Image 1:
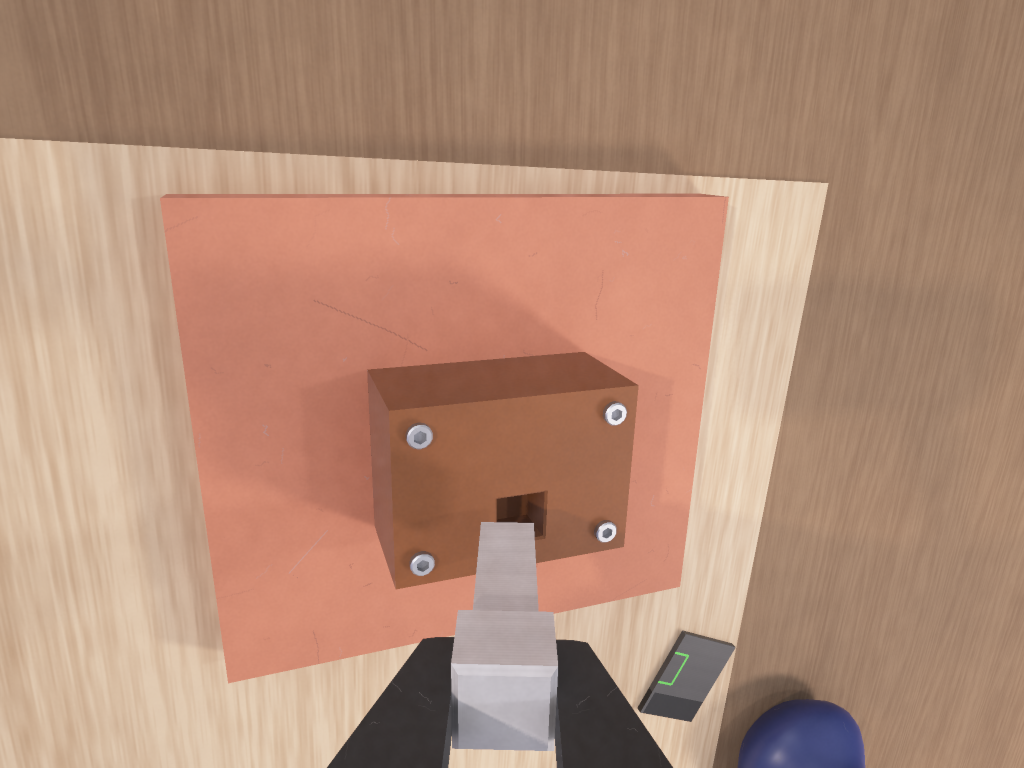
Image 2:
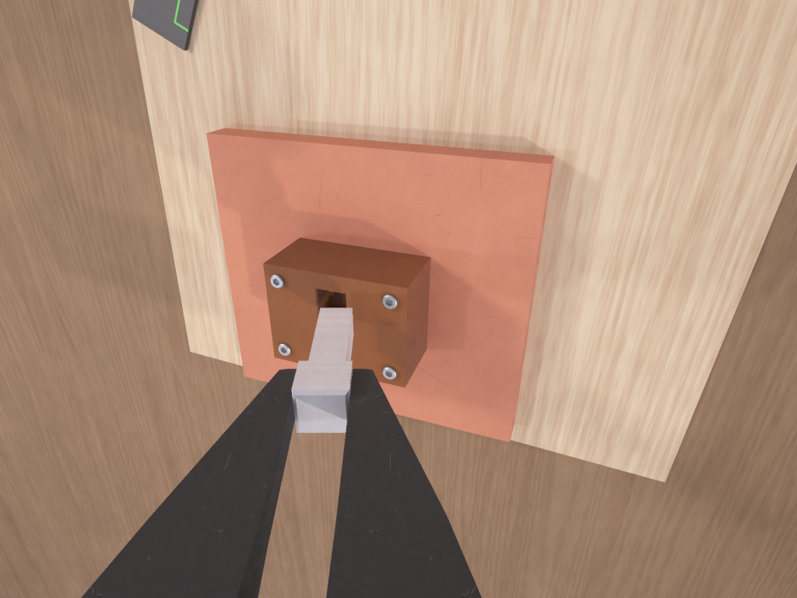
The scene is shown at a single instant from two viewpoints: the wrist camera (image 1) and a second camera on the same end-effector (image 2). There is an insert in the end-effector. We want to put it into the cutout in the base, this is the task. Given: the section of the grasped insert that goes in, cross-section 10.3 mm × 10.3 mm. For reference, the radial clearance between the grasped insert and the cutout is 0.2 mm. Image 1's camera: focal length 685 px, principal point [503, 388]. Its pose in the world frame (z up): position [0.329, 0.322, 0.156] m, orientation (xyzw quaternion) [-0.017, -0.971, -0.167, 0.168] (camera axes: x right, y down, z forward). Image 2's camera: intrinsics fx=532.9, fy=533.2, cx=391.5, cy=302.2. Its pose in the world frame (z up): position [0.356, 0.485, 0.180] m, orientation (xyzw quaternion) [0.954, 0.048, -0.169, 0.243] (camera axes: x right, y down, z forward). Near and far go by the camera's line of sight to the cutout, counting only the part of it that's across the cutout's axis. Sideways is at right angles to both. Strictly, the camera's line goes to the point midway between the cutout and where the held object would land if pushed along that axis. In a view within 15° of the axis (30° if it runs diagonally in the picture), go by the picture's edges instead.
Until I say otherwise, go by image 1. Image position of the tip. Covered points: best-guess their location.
[506, 545]
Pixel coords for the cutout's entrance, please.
[521, 518]
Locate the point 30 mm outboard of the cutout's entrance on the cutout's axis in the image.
[582, 603]
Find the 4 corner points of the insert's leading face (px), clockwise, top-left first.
[481, 521], [533, 523], [532, 569], [480, 568]
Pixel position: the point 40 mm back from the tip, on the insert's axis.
[504, 692]
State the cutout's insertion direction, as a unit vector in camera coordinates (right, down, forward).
[-0.33, -0.32, 0.89]
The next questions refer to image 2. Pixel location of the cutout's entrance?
[331, 306]
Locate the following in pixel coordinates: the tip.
[337, 321]
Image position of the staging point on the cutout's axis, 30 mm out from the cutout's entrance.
[286, 351]
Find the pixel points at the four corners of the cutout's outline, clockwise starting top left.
[316, 289], [345, 294], [346, 322], [318, 316]
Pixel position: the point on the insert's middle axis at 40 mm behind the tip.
[323, 403]
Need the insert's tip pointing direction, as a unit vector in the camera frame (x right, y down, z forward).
[0.00, -0.51, 0.86]
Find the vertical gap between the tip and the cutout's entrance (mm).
8.8 mm
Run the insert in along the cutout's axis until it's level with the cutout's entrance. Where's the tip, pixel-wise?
[348, 309]
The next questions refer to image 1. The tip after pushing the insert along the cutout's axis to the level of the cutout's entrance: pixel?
[492, 523]
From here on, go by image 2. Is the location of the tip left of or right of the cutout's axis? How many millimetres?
Right, 4.9 mm
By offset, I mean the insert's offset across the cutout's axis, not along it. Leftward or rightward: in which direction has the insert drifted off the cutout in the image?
Rightward
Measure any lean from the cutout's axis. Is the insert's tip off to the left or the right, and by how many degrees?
The left, 17°
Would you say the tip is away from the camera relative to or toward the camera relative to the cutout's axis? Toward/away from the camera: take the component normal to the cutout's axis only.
Toward
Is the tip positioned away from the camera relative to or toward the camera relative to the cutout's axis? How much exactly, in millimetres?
Toward, 4.0 mm
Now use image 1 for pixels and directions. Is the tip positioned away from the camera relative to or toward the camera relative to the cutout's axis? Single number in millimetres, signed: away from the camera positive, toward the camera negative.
-3.2
